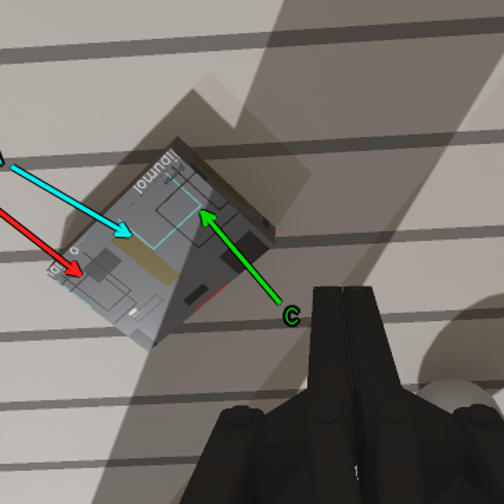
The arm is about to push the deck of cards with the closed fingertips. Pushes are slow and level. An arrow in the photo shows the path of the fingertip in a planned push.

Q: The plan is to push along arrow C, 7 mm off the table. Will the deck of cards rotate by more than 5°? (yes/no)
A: yes
